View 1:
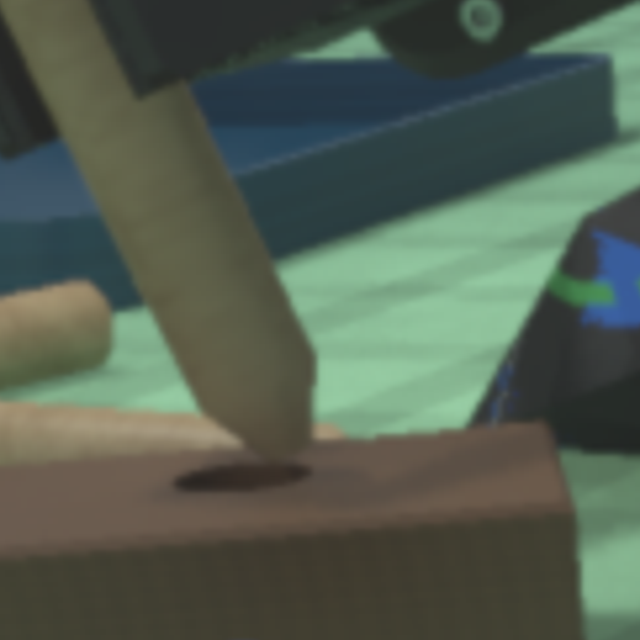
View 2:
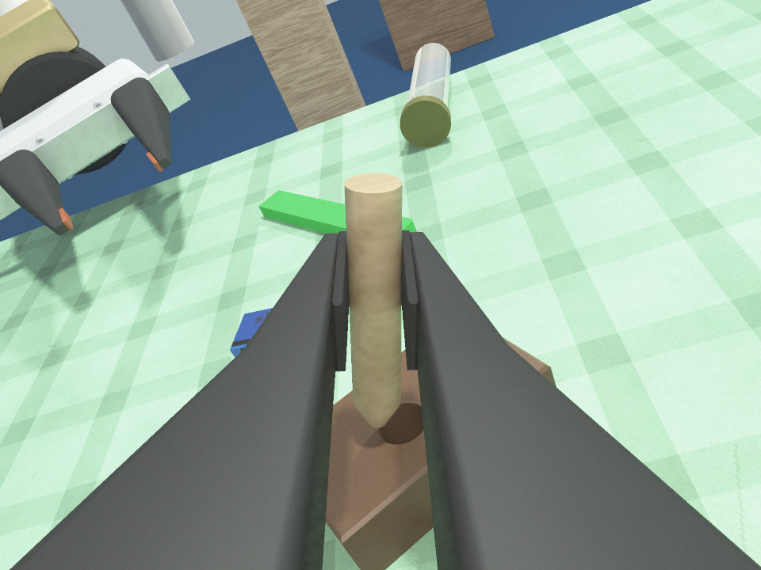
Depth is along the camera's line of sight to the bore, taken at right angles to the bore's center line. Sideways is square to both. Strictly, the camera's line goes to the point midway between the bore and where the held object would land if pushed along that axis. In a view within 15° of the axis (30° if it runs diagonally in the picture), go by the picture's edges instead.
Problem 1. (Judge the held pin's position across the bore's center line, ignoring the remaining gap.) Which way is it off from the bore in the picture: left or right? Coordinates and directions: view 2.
Left

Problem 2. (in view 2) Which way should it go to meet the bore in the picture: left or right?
Right

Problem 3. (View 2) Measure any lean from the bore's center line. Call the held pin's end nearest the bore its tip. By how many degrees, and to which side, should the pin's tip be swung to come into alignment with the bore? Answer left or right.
21.3 degrees, right
